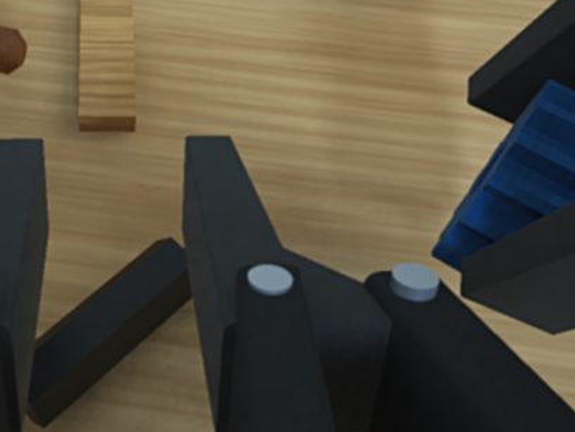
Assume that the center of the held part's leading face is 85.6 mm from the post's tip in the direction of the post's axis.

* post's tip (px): (22, 54)
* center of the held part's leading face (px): (487, 169)
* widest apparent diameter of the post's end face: 26 px
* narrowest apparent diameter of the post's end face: 7 px
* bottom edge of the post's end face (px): (20, 66)
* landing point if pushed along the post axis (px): (28, 64)
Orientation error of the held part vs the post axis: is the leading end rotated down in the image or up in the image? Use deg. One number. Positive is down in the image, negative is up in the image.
-16
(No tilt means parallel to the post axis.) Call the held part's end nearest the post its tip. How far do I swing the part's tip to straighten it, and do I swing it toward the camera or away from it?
15°, toward the camera
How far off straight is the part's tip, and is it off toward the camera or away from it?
15°, away from the camera
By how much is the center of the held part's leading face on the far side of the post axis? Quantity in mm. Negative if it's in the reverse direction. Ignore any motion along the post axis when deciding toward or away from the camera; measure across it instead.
5.6
